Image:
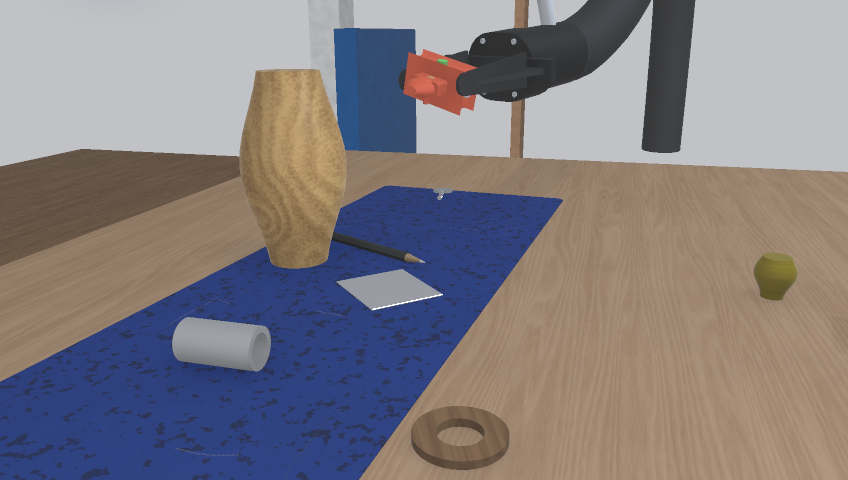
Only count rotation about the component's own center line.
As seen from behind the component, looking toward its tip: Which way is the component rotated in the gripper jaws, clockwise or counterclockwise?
Counterclockwise
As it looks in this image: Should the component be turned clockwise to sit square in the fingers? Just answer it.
No
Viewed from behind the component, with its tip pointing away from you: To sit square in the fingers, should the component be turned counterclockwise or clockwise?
Clockwise
